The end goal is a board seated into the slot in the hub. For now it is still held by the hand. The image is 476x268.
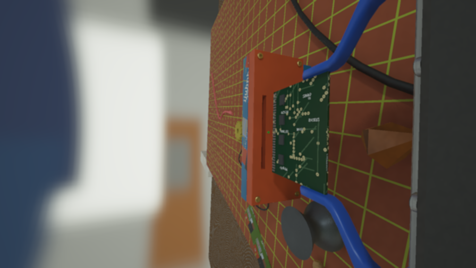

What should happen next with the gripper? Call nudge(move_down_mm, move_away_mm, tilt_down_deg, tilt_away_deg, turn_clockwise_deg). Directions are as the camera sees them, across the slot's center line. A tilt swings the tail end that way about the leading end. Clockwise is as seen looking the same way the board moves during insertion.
nudge(0.0, 0.0, 0, 0, 0)
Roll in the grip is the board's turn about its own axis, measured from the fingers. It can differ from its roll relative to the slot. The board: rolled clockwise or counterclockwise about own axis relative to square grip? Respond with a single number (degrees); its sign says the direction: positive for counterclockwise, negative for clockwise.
0
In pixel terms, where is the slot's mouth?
[263, 132]
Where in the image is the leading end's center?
[273, 132]
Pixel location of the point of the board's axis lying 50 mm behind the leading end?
[327, 133]
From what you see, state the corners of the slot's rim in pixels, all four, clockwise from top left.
[262, 94], [266, 95], [264, 169], [261, 169]
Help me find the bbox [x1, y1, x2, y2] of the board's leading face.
[271, 93, 275, 170]
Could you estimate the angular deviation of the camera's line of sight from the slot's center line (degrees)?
29°
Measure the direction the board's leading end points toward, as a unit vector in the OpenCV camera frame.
[-0.36, -0.02, 0.93]
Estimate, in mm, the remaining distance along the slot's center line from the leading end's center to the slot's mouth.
15.7 mm
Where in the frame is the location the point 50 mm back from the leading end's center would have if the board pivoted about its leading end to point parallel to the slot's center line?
[327, 133]
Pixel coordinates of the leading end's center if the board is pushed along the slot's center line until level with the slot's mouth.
[263, 132]
